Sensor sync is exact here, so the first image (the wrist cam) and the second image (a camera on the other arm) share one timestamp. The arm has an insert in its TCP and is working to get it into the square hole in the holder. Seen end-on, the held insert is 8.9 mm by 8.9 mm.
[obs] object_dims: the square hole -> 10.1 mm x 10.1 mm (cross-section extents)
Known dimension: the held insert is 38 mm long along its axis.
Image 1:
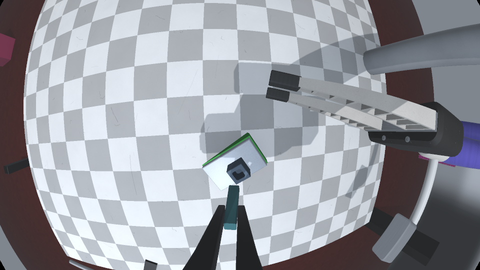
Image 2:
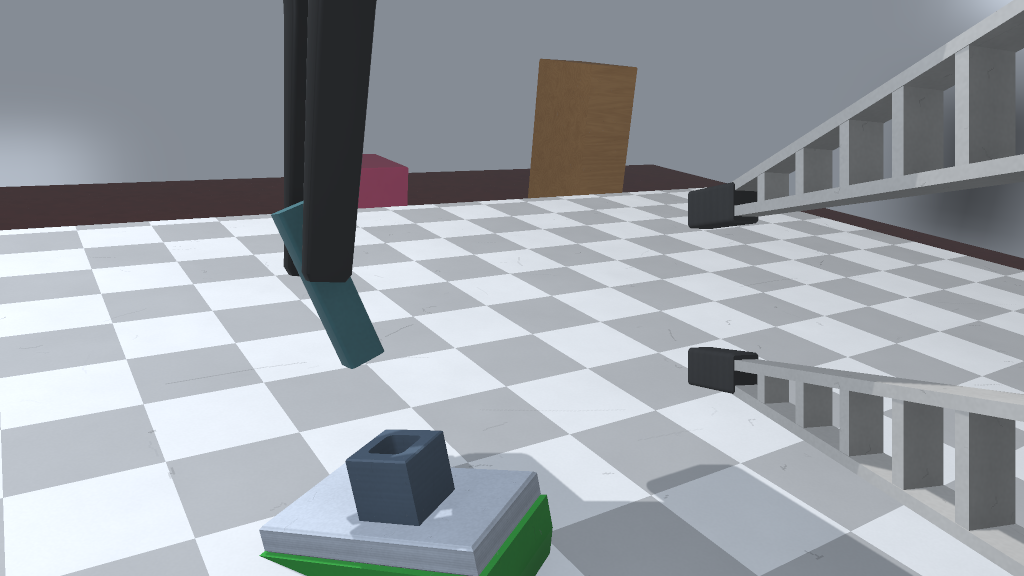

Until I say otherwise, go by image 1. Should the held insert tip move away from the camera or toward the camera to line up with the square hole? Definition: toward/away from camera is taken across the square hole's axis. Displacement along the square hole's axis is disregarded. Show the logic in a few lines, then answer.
Image 1: tip at [234, 188], square hole at [238, 174]
Image 2: tip at [363, 357], square hole at [394, 444]
Let g be the gap along the axis, d the offset away from image 1's camera, and s the offset to the right in image 1
s ≈ -3.1 mm
In image 1 it looks 12.6 mm out along the axis: 0.49 g + 0.87 d + 0.02 s = 12.6
In image 2 it looks 21.3 mm out along the axis: 0.93 g - 0.09 d - 0.36 s = 21.3
Solving: g = 21.9 mm, d = 2.2 mm
Answer: toward
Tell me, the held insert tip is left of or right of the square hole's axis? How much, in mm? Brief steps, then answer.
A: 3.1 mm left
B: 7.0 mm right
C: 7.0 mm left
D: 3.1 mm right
Tip at [234, 188], square hole at [238, 174]
Gap along the axis ≈ 21.9 mm
Pushed straight in, it lands at [235, 176]
Its miss has a component of 3.2 px left
Scale that way ≈ 1.03 px/mm
Offset = 3.2 / 1.03 = 3.1 mm
Answer: A
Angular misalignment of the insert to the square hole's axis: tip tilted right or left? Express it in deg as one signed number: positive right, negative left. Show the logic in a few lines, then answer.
Tip at [234, 188]
30 mm back along its center line: [231, 217]
If it were straight, that would be at [232, 211]
The difference has a component of 1.0 px left
At about 1.39 px/mm, that's 1.0 / 1.39 = 0.7 mm
Its back end leans asin(0.7 / 30) = 1° that way, so its tip points right
Answer: 1
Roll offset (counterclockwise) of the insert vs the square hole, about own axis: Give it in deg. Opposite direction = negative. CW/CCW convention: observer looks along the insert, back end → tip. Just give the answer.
-34
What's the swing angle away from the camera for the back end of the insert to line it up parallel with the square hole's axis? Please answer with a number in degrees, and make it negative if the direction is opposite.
-12
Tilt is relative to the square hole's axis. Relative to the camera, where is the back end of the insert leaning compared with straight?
Away from the camera
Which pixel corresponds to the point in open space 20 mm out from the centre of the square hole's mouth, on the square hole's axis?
[238, 185]
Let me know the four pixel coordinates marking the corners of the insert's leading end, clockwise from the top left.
[228, 185], [239, 185], [239, 192], [229, 192]
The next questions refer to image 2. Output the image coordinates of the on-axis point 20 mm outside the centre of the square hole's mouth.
[377, 365]
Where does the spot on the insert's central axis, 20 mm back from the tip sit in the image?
[327, 281]
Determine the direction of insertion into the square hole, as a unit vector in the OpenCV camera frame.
[0.17, 0.96, 0.21]
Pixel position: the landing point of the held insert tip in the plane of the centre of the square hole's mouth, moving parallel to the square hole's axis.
[382, 443]
